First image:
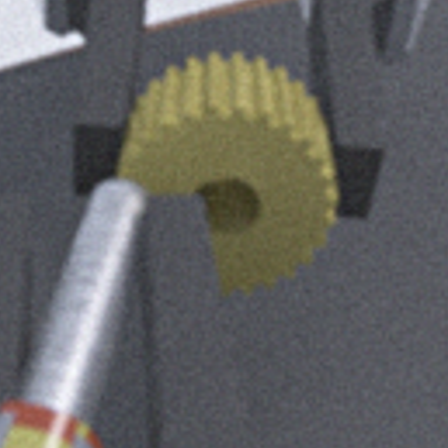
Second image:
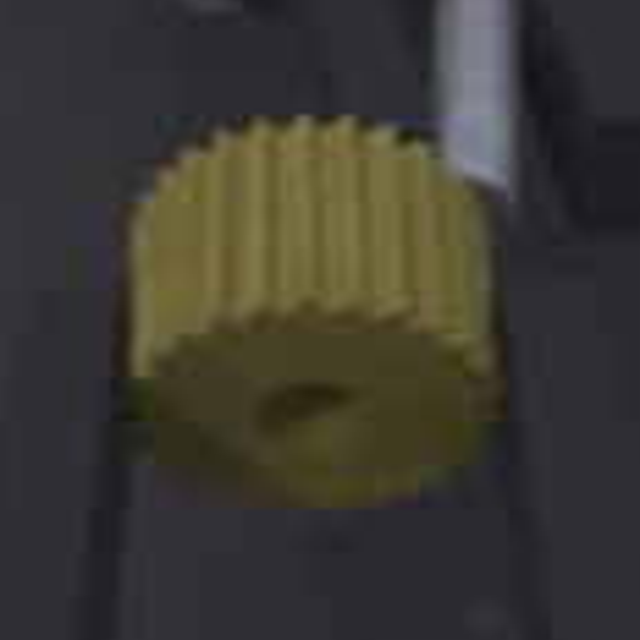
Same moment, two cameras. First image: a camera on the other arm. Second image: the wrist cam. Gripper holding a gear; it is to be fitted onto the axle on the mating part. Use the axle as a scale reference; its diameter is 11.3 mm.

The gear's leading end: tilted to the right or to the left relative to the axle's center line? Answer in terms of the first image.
Right
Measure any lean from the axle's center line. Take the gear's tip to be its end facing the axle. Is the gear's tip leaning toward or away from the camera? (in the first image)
It's leaning toward the camera.
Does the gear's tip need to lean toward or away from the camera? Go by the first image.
It needs to lean away from the camera.
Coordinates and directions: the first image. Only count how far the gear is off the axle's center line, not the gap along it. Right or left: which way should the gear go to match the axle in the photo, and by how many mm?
Left, 17 mm
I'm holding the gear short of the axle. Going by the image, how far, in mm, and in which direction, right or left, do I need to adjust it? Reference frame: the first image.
17 mm, left
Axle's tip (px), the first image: [124, 206]
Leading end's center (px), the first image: [226, 207]
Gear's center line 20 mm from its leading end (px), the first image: [226, 153]
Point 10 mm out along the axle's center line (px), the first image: [136, 173]
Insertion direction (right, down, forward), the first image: [-0.24, 0.64, -0.73]
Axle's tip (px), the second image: [466, 216]
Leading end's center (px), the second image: [311, 238]
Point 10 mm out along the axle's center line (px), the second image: [462, 277]
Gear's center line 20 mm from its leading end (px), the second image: [313, 386]
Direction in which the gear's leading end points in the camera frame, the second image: [-0.02, -0.80, 0.60]
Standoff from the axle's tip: 5 mm
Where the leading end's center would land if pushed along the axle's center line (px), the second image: [316, 209]
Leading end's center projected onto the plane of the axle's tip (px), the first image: [222, 224]
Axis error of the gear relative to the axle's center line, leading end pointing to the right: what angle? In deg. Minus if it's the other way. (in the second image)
-7
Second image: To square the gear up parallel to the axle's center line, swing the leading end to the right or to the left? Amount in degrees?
Right, 7°
